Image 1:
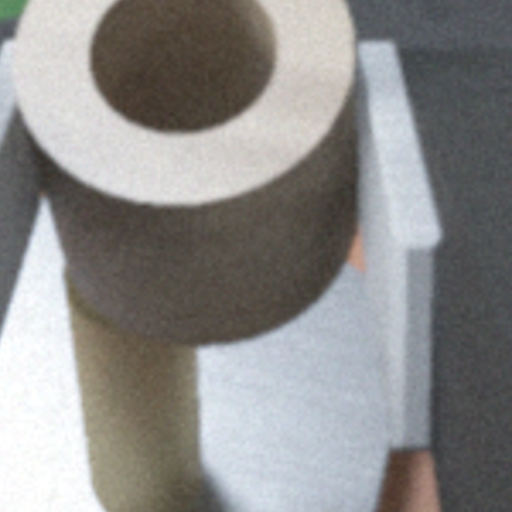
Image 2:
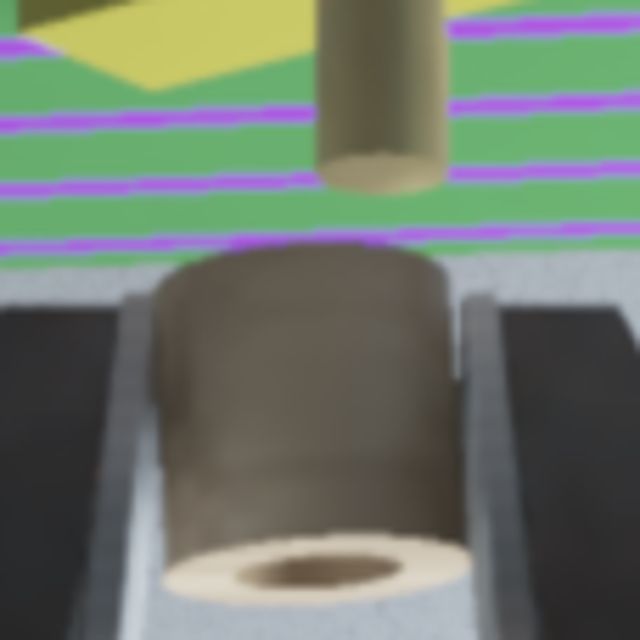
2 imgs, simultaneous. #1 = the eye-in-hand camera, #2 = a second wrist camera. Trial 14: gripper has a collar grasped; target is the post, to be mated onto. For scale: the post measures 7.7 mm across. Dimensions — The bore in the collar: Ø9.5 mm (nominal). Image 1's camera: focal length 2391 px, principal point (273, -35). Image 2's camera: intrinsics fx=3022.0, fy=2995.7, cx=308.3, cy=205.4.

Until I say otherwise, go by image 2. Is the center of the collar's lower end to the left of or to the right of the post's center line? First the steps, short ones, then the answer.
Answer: Leading end at (300, 284), post at (382, 174)
Gap along the axis ≈ 6.4 mm
Pushed straight on, it lands at (301, 176)
Its miss has a component of 81.1 px to the left
Scale that way ≈ 17.59 px/mm
Offset = 81.1 / 17.59 = 4.6 mm
Answer: Left
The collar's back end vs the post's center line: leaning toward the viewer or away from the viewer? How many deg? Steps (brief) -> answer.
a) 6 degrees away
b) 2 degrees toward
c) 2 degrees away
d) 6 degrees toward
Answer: If it were straight, the collar would be seen about 75° from end-on
It's seen about 73° from end-on
Its back end leans 75 - 73 = 2° toward the viewer, so its leading end points away from the viewer
Answer: b
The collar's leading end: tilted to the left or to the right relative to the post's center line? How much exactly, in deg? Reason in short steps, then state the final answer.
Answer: Leading end at (300, 284)
10 mm back along its center line: (311, 455)
If it were straight, that would be at (300, 457)
The difference has a component of 10.8 px to the right
At about 18.08 px/mm, that's 10.8 / 18.08 = 0.6 mm
Its back end leans asin(0.6 / 10) = 3° that way, so its leading end points to the left
Answer: Left, 3 degrees
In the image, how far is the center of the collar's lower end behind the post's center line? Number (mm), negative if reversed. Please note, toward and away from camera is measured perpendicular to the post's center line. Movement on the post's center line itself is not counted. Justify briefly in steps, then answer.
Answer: Image 2: leading end at (300, 284), post at (382, 174)
Image 1: leading end at (207, 209), post at (128, 271)
Let g be the gap along the axis, d the offset away from image 2's camera, and s the offset to the right in image 2
s ≈ -4.6 mm
In image 2 it looks 6.2 mm out along the axis: 0.95 g + 0.3 d = 6.2
In image 1 it looks 3.0 mm out along the axis: 0.48 g + 0.87 d + 0.08 s = 3.0
Solving: g = 6.4 mm, d = 0.3 mm
Answer: 0.3
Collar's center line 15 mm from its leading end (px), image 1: (185, 68)
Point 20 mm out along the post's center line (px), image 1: (112, 80)
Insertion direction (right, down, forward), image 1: [-0.01, 0.59, 0.81]
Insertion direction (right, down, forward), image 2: [0.00, -0.96, 0.29]
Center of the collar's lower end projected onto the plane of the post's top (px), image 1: (209, 265)
